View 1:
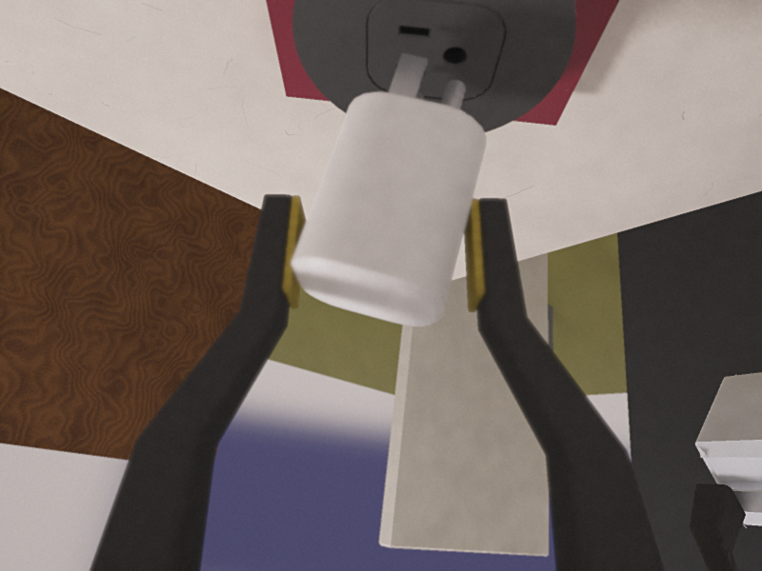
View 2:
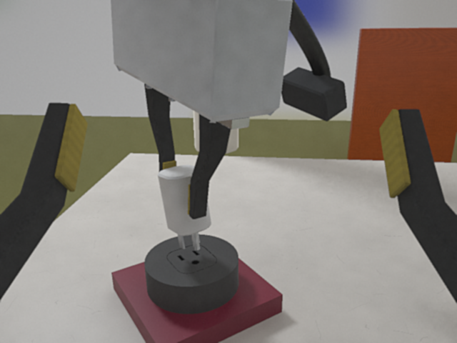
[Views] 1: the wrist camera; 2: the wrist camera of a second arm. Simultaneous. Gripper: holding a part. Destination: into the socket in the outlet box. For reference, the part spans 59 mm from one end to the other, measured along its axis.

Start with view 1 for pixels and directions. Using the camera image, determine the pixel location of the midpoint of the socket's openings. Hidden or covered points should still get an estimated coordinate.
x=432, y=54
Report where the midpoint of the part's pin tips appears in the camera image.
x=433, y=80
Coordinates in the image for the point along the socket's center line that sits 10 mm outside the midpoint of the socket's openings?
x=429, y=84
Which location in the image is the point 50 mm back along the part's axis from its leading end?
x=378, y=258
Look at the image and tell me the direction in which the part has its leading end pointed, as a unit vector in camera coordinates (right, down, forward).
[0.28, -0.90, 0.32]
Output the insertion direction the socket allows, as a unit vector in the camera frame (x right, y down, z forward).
[0.12, -0.92, 0.38]
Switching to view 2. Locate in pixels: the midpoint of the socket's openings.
x=191, y=258
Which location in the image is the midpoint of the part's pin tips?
x=193, y=247
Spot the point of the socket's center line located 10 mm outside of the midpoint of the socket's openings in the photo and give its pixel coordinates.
x=191, y=246
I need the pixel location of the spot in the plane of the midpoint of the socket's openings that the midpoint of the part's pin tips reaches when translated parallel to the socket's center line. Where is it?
x=193, y=258
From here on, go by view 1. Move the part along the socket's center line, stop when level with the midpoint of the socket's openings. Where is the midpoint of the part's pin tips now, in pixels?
x=436, y=50
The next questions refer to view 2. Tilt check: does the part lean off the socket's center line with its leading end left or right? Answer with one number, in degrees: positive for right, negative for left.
6
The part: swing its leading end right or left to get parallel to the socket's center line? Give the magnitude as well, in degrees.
Left, 6°
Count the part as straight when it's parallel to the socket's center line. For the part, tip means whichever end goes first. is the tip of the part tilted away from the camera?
no
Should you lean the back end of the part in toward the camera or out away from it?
toward
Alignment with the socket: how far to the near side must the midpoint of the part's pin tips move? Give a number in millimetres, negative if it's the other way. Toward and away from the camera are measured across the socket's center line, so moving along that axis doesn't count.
-0.3
